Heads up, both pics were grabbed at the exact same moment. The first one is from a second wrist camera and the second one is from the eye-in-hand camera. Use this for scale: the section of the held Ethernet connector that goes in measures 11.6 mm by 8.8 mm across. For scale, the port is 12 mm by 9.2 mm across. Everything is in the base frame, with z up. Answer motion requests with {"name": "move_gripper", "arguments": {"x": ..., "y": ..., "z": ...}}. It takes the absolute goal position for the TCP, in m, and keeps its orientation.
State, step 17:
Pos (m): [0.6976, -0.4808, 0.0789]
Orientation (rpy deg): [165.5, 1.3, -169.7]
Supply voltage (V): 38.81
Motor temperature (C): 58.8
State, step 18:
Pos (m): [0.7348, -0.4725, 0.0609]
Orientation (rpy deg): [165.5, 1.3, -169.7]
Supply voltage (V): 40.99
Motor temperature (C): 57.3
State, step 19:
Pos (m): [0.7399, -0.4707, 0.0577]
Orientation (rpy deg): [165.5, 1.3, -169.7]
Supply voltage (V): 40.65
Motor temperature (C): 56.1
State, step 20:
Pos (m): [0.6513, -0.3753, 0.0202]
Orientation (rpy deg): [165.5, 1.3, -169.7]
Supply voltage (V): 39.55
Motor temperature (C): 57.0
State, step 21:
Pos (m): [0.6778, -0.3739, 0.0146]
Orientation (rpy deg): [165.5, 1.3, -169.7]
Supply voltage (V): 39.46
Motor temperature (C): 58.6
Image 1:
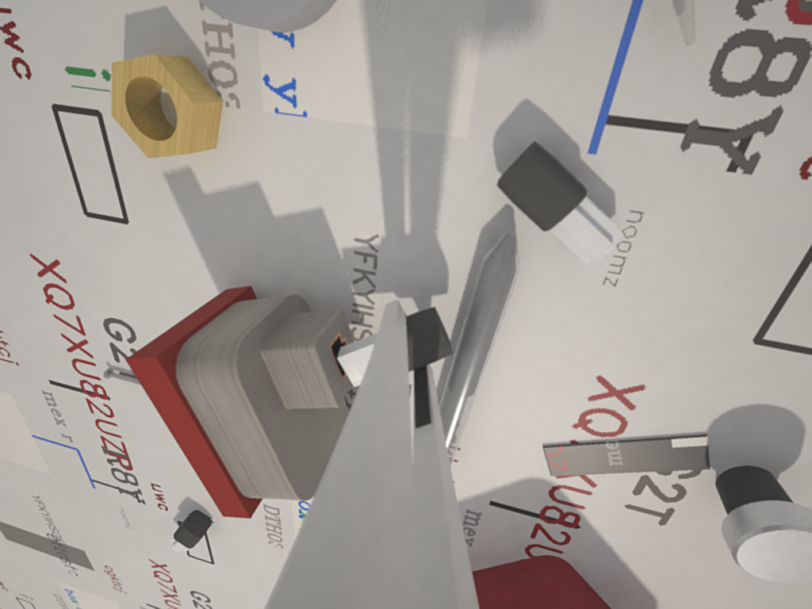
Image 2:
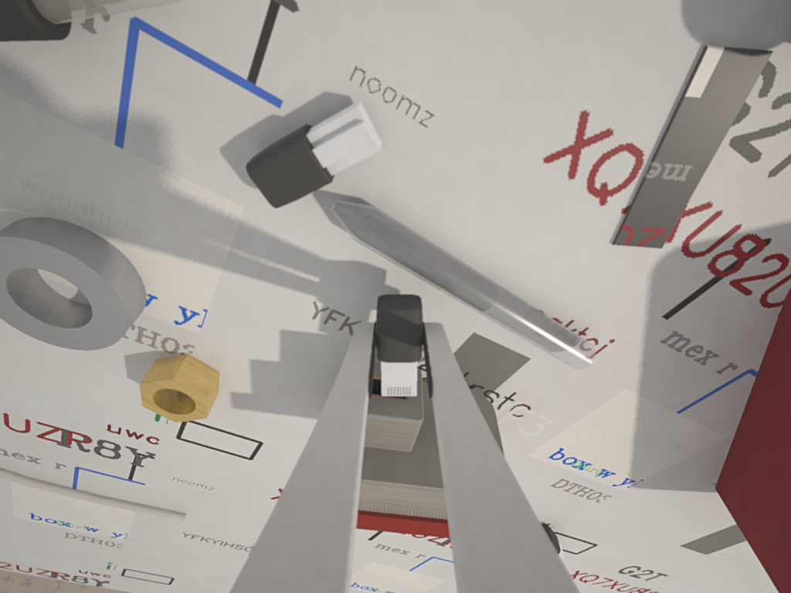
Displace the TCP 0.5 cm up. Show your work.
Now at [0.6778, -0.3739, 0.0146]
Move by [0.0000, 0.0000, 0.0050]
x: 0.6778 + 0.0000 = 0.6778
y: -0.3739 + 0.0000 = -0.3739
z: 0.0146 + 0.0050 = 0.0196
=> {"name": "move_gripper", "arguments": {"x": 0.6778, "y": -0.3739, "z": 0.0196}}
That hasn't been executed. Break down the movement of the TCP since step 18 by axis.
[-0.0570, 0.0986, -0.0463]
